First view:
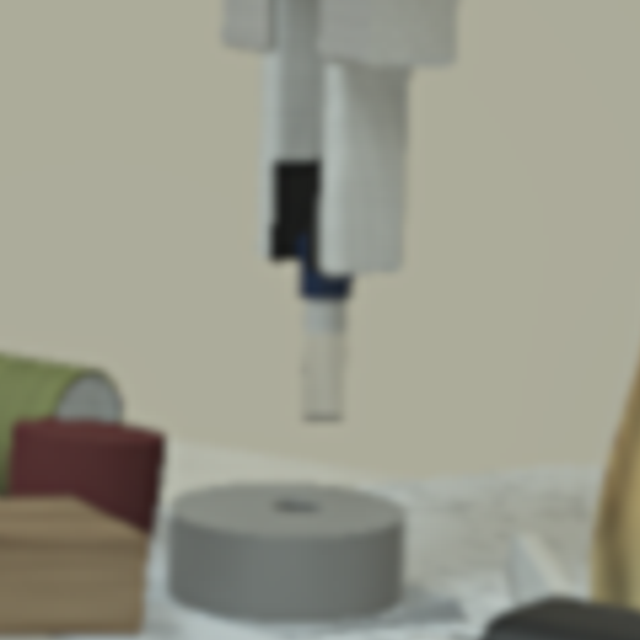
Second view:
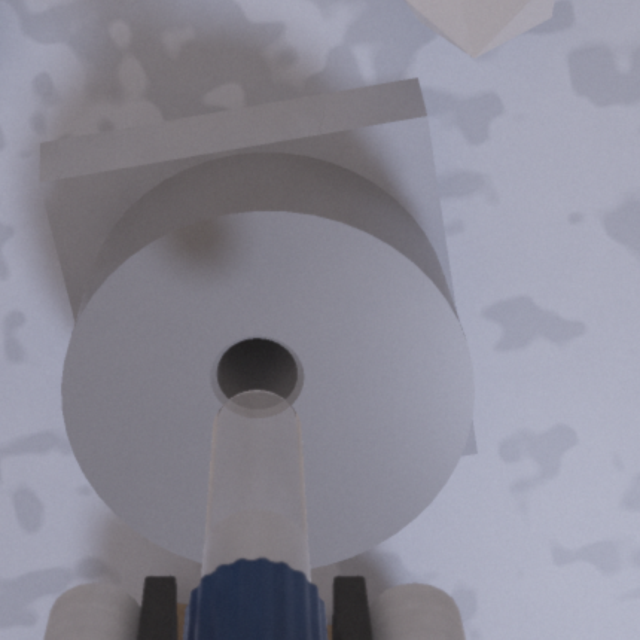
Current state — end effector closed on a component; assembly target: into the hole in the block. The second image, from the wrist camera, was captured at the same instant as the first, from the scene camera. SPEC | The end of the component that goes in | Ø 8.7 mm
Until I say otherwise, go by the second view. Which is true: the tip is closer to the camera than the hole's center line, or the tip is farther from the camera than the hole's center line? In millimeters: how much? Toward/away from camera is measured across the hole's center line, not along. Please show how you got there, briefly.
The second view: tip at (257, 425), hole at (257, 377)
The first view: tip at (322, 418), hole at (296, 505)
Let g be the gap along the axis, d the offset away from the second view's camera, and s the offset to the right in the second view
s ≈ 0.0 mm
In the second view it looks 4.5 mm out along the axis: 0.53 g + 0.85 d = 4.5
In the first view it looks 17.6 mm out along the axis: 0.97 g - 0.13 d - 0.19 s = 17.6
Solving: g = 17.4 mm, d = -5.6 mm
Final answer: 5.6 mm closer
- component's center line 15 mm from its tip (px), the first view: (324, 345)
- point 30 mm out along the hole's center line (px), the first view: (301, 359)
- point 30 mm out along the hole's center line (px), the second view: (257, 563)
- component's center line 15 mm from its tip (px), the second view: (256, 529)
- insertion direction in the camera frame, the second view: [0.00, -0.28, 0.96]
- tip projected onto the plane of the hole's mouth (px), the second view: (257, 333)
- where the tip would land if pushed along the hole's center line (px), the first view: (319, 502)

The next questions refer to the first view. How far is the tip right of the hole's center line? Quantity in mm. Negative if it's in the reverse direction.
4.6

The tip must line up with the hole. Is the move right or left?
left
